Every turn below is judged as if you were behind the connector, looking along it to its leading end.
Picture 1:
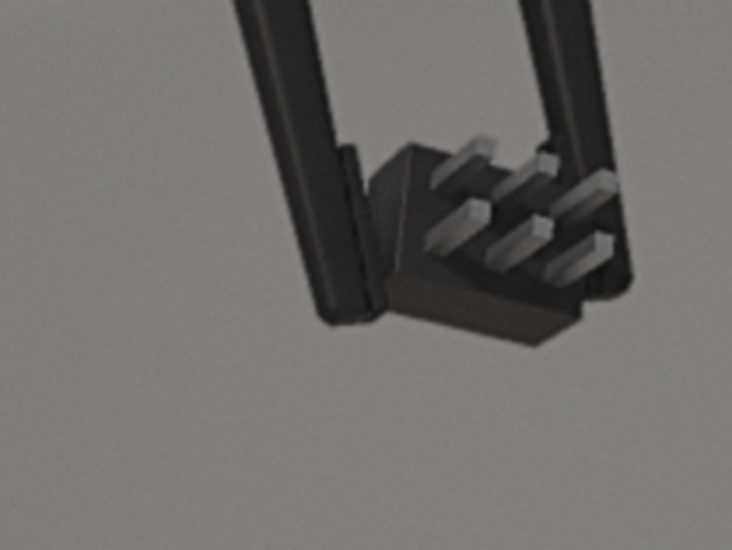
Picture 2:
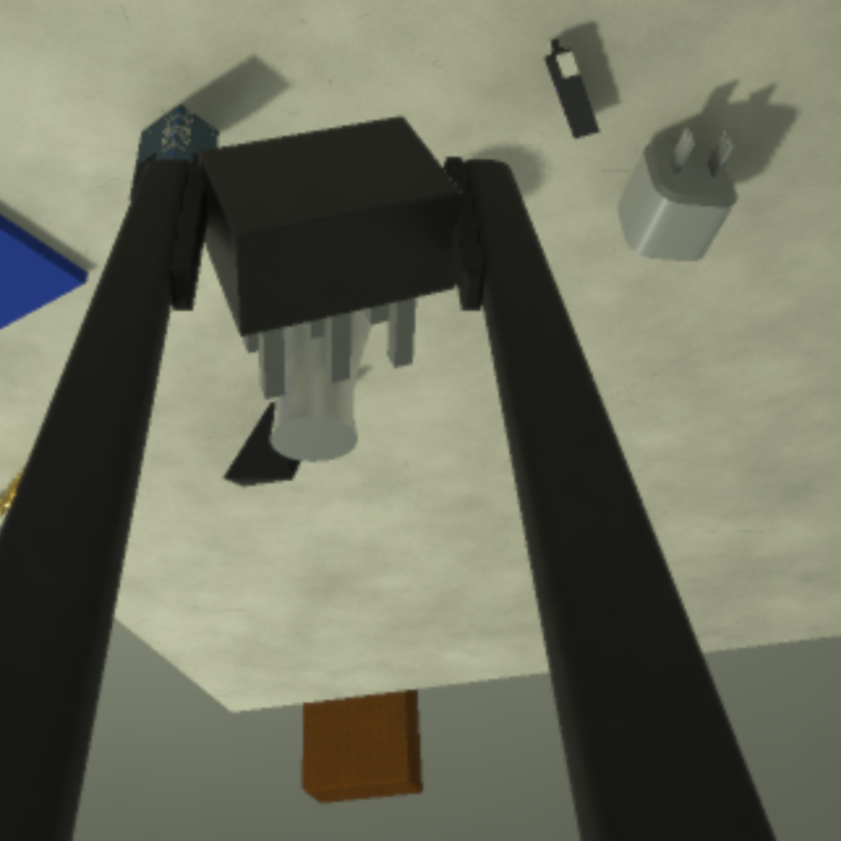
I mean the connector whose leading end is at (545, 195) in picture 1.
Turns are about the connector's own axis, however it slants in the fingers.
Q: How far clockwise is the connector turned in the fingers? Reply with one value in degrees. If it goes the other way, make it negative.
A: -19
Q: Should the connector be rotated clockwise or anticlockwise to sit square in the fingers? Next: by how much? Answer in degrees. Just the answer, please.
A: 19° clockwise
